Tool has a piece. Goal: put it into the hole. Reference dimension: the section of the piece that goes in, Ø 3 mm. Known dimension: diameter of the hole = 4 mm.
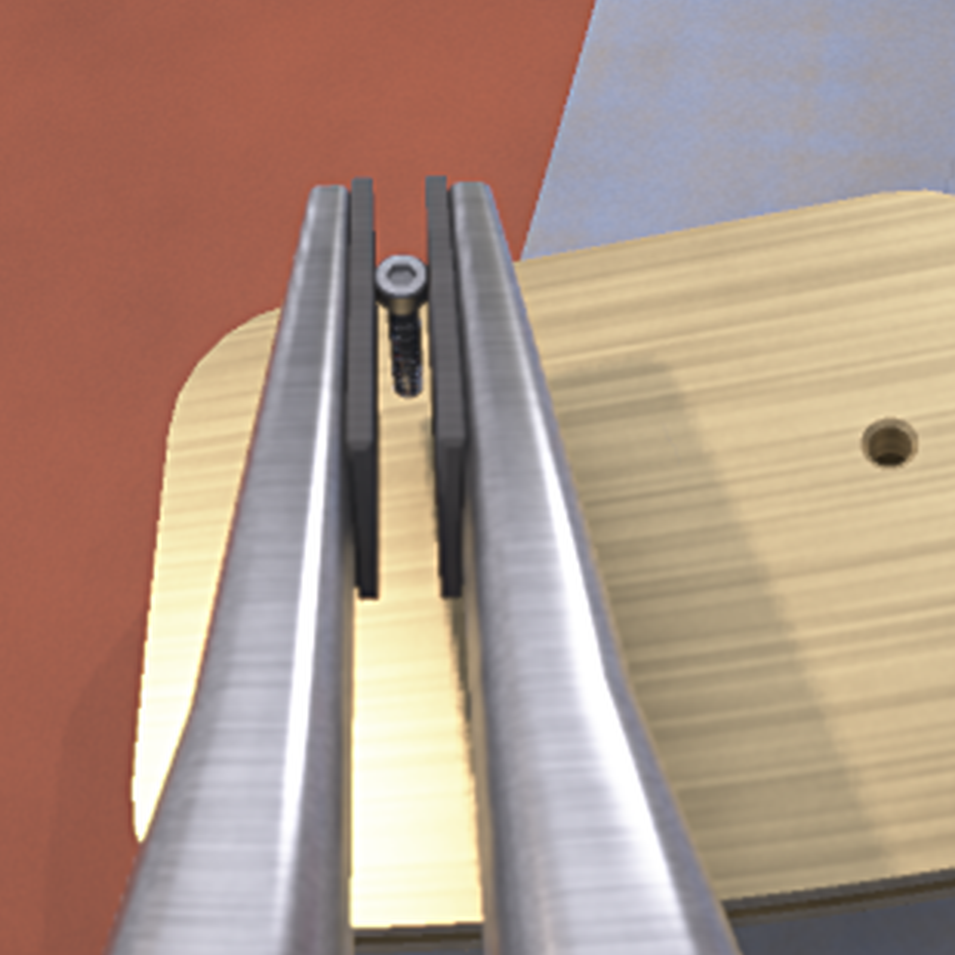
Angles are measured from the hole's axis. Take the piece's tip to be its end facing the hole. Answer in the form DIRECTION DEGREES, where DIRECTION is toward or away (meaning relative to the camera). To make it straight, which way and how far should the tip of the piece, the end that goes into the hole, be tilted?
toward 3

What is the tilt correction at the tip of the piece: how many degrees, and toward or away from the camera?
3° toward the camera

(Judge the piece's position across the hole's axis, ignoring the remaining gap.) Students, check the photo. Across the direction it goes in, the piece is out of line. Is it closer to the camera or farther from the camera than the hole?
Farther

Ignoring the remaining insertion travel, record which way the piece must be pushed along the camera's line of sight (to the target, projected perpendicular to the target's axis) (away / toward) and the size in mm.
Toward, 19.2 mm

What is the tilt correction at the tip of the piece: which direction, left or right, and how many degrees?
Right, 16°

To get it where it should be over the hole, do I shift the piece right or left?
right

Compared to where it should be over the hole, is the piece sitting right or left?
left

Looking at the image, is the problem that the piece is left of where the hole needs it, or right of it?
It's left of it.
